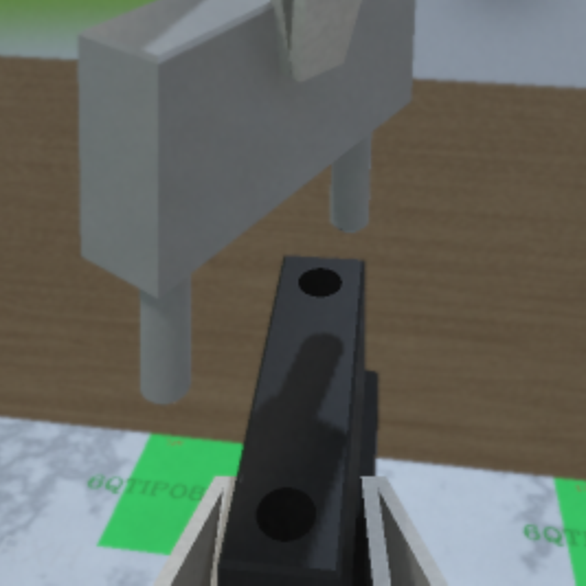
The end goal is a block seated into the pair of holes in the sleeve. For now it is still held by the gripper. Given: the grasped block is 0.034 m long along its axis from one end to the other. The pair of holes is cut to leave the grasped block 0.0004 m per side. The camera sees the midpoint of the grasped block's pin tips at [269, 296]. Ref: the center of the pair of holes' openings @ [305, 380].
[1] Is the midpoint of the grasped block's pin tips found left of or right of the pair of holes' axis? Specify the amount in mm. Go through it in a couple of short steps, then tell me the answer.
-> Leading end at [269, 296], pair of holes at [305, 380]
Gap along the axis ≈ 8.7 mm
Pushed straight in, it lands at [271, 374]
Its miss has a component of 34.6 px left
Scale that way ≈ 9.9 px/mm
Offset = 34.6 / 9.9 = 3.5 mm
Final answer: Left, 3.5 mm
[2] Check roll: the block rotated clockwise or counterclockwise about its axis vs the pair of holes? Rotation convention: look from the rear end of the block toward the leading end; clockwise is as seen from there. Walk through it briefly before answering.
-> Across its leading end, its midline runs from [252, 288] to [286, 305]
Matched to the pair of holes, that would run from [248, 294] to [289, 298]
So it's rolled about 28° clockwise
Final answer: Clockwise
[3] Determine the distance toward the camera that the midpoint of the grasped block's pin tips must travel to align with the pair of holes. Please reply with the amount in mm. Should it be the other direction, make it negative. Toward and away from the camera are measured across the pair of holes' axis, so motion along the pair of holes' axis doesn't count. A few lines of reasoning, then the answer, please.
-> Leading end at [269, 296], pair of holes at [305, 380]
Gap along the axis ≈ 8.7 mm
Pushed straight in, it lands at [271, 374]
Its miss has a component of 6.5 px away from the camera
Scale that way ≈ 7.48 px/mm
Offset = 6.5 / 7.48 = 0.9 mm
Final answer: 0.9
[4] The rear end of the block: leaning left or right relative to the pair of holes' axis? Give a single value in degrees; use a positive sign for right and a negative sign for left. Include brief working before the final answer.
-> Leading end at [269, 296]
20 mm back along its center line: [272, 109]
If it were straight, that would be at [264, 108]
The difference has a component of 8.1 px right
At about 10.32 px/mm, that's 8.1 / 10.32 = 0.8 mm
Its rear end leans asin(0.8 / 20) = 2° that way, so its leading end points left
Final answer: 2
